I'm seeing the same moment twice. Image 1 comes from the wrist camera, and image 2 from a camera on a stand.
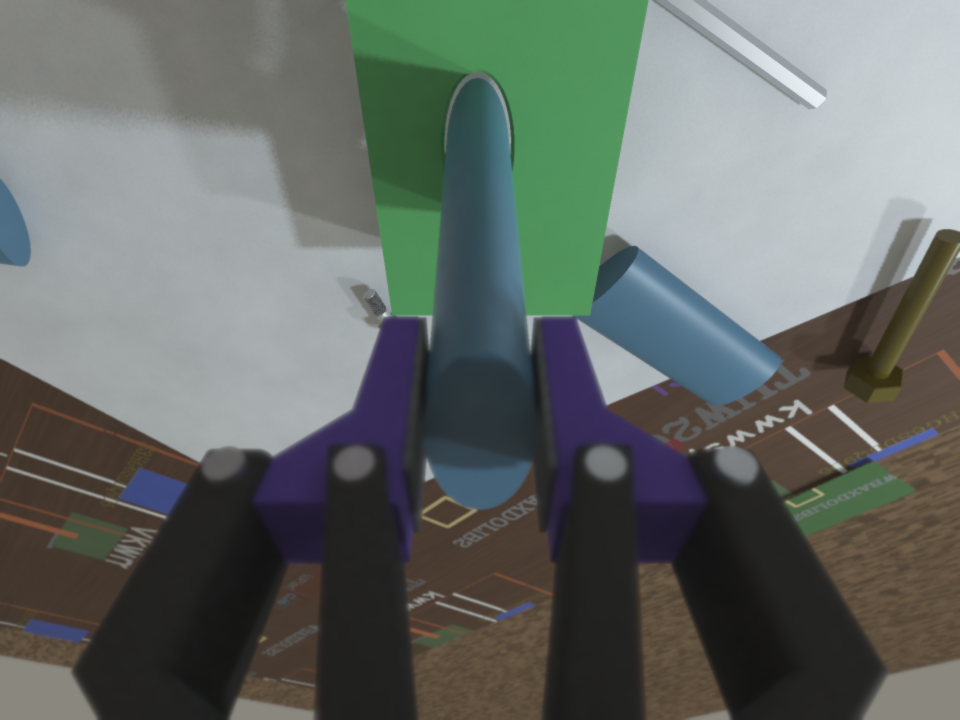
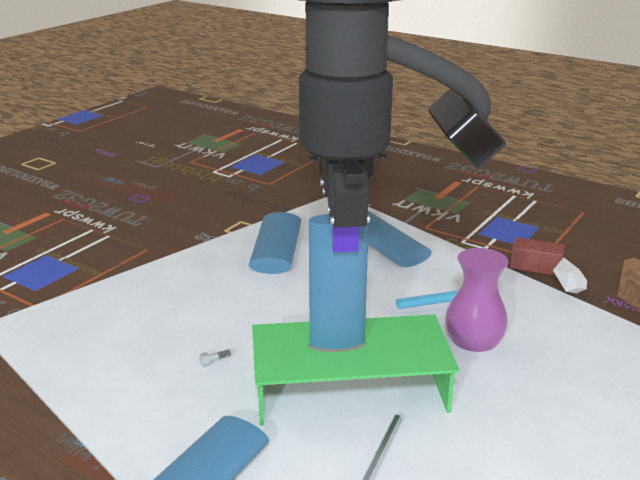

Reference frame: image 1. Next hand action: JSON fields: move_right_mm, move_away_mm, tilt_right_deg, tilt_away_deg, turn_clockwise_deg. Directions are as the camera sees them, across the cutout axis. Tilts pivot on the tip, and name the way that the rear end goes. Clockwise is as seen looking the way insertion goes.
{"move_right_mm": 0.0, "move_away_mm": 0.0, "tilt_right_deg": 0, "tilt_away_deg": 0, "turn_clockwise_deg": 0}
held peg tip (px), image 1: [477, 154]
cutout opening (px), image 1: [477, 152]
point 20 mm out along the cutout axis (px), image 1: [477, 188]
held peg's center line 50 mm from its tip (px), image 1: [478, 263]
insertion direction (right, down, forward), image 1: [0.00, -0.71, 0.70]
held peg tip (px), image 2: [337, 342]
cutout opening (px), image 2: [337, 343]
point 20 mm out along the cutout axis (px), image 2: [337, 319]
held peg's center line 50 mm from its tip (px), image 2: [338, 280]
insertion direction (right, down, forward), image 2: [0.00, 0.89, 0.45]
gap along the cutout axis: 1.2 mm
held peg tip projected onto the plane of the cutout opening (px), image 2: [337, 343]
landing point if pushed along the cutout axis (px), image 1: [477, 152]
